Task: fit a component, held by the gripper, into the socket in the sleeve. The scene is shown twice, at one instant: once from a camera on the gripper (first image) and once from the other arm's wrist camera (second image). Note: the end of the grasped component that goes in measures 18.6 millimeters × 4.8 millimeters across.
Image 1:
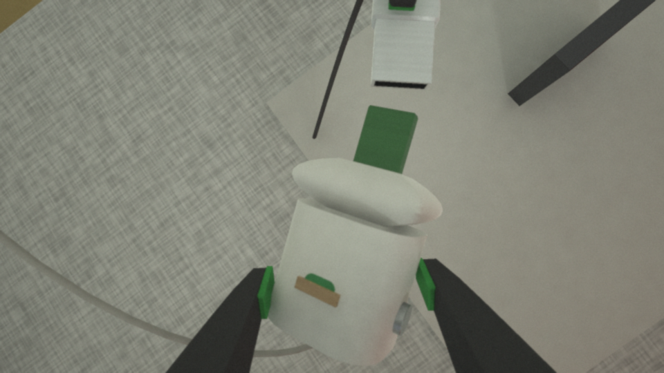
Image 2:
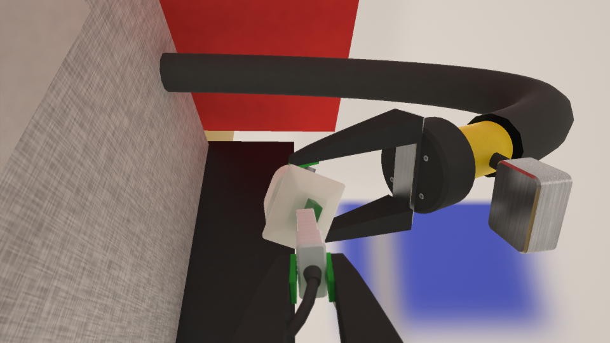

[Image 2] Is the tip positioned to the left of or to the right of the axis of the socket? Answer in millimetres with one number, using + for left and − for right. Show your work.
Tip at [312, 223], socket at [305, 229]
Gap along the axis ≈ 11.3 mm
Pushed straight in, it lands at [314, 233]
Its miss has a component of 7.9 px right
Scale that way ≈ 2.02 px/mm
Offset = 7.9 / 2.02 = 3.9 mm
Answer: -3.9
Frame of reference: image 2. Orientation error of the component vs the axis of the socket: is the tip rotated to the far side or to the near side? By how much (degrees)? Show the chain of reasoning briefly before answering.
Tip at [312, 223]
50 mm back along its center line: [300, 205]
If it were straight, that would be at [306, 190]
The difference has a component of 13.1 px to the far side
At about 1.37 px/mm, that's 13.1 / 1.37 = 9.6 mm
Its rear end leans asin(9.6 / 50) = 11° that way, so its tip points to the near side
Answer: 11 degrees to the near side
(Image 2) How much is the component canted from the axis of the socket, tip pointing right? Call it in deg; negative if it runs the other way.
6
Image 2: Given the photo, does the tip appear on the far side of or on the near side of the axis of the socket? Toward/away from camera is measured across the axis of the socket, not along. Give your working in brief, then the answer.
Image 2: tip at [312, 223], socket at [305, 229]
Image 1: tip at [393, 110], socket at [400, 85]
Let g be the gap along the axis, d the offset away from image 2's camera, and s the offset to the right in image 2
s ≈ 3.9 mm
In image 2 it looks 2.8 mm out along the axis: 0.46 g - 0.89 d + 0.02 s = 2.8
In image 1 it looks 9.2 mm out along the axis: 0.95 g - 0.08 d - 0.32 s = 9.2
Solving: g = 11.2 mm, d = 2.7 mm
Answer: far side
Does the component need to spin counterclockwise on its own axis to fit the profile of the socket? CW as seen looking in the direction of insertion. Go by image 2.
no
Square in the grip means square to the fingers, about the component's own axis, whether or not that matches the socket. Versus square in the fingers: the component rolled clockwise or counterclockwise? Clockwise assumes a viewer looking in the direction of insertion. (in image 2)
counterclockwise
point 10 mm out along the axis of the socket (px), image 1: [398, 110]
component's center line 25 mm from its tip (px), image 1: [375, 174]
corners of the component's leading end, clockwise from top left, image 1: [370, 104], [414, 112], [417, 116], [374, 108]
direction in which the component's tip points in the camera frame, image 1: [0.27, -0.96, -0.05]
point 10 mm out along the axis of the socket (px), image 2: [304, 220]
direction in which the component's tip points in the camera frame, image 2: [0.15, 0.09, -0.99]
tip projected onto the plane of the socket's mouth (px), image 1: [395, 80]
